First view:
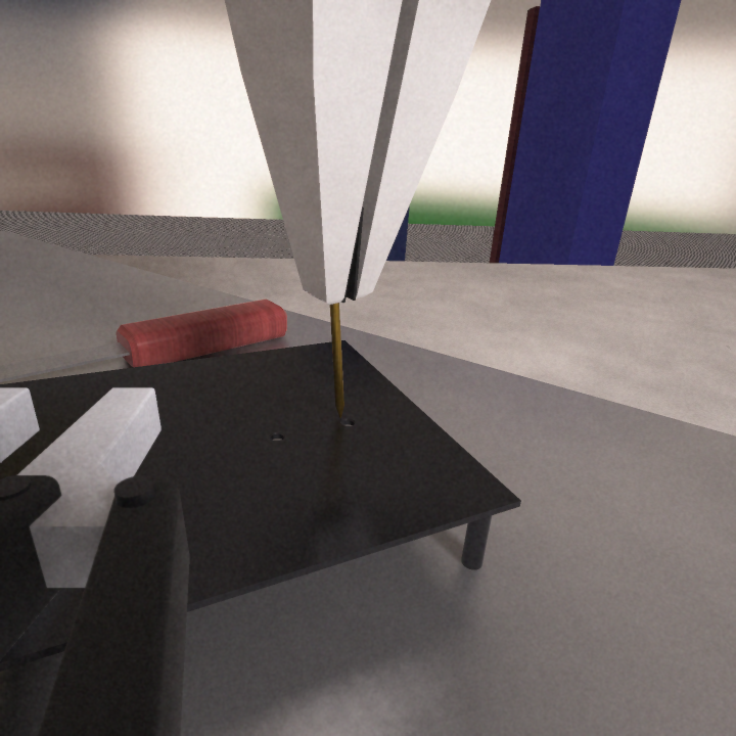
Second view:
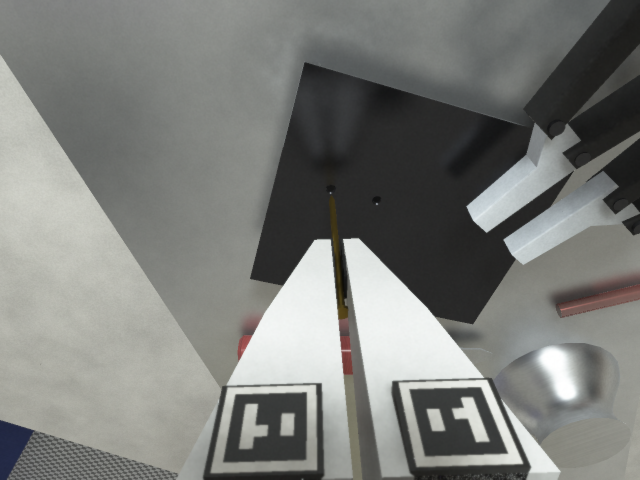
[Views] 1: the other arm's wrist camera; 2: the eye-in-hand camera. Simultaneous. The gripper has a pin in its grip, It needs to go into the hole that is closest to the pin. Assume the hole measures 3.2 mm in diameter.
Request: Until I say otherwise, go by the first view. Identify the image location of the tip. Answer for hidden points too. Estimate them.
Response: (340, 417)
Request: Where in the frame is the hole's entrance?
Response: (347, 422)
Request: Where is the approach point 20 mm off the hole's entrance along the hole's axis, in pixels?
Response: (351, 352)
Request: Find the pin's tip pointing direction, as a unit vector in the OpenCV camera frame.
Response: [0.03, 0.93, 0.36]
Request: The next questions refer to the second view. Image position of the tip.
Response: (331, 195)
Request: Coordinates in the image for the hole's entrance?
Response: (330, 189)
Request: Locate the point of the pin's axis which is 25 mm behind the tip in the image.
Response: (335, 236)
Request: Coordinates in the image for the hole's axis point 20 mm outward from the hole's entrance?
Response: (333, 215)
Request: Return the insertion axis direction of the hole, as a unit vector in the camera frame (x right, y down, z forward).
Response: [-0.02, -0.56, 0.83]
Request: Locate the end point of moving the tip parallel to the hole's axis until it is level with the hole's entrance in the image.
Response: (331, 195)
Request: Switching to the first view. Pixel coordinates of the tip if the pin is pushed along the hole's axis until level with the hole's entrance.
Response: (340, 418)
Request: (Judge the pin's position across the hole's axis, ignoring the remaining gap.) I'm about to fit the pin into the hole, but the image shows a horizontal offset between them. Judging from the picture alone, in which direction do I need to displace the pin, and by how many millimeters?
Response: Right, 2.0 mm.
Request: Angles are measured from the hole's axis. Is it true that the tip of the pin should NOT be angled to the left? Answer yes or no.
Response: no
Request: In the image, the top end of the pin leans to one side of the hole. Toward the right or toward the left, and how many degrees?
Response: Toward the left, 4.7°
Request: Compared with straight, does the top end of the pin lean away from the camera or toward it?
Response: away
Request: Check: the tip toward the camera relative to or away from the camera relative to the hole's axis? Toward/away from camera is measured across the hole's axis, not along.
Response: Away
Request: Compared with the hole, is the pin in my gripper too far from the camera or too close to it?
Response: It's too far from the camera.
